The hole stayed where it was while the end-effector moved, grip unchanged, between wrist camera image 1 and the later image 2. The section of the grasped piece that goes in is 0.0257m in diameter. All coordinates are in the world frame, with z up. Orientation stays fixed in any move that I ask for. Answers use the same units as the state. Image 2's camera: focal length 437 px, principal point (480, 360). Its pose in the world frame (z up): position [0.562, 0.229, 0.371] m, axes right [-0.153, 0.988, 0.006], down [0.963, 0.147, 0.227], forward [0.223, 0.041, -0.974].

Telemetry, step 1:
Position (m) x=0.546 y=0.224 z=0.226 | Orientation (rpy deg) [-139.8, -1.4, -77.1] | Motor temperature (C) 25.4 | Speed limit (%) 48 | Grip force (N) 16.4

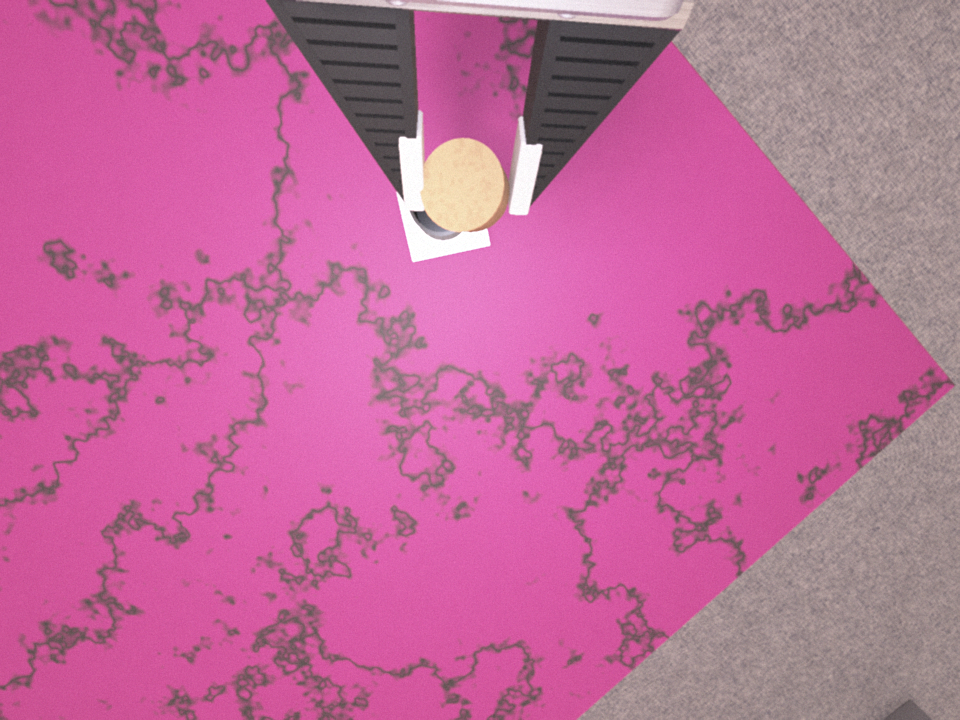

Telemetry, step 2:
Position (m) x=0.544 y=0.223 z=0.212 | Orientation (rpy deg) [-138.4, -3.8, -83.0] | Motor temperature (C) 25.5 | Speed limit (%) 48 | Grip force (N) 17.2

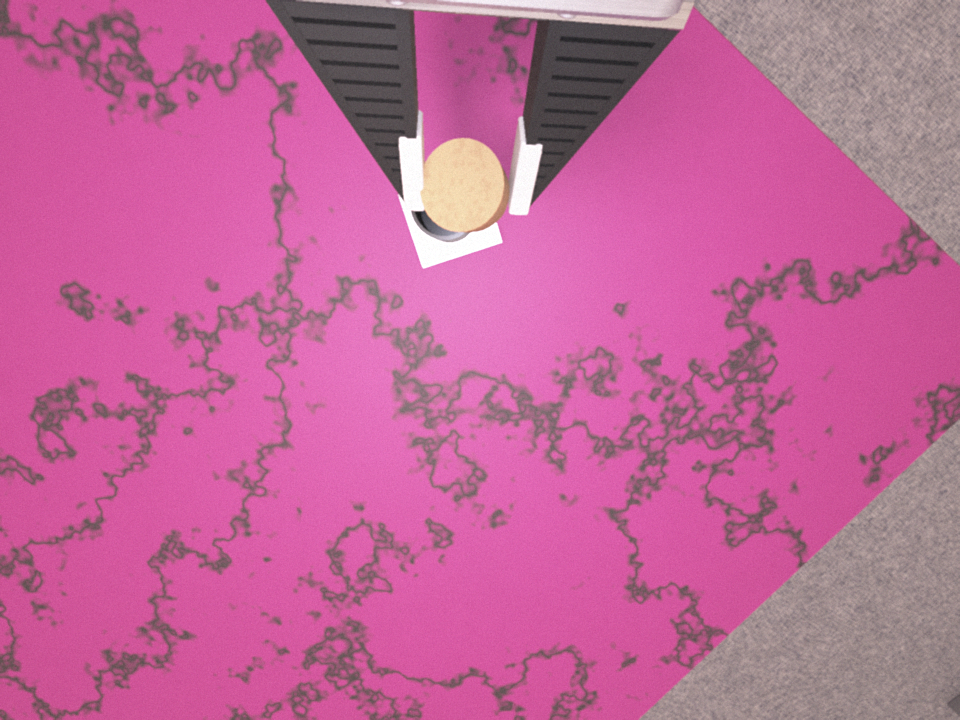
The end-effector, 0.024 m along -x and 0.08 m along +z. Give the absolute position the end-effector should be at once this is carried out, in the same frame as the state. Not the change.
x=0.520 y=0.223 z=0.292

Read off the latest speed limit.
48%

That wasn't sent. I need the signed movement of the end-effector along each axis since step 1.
x=-0.002 y=-0.001 z=-0.014
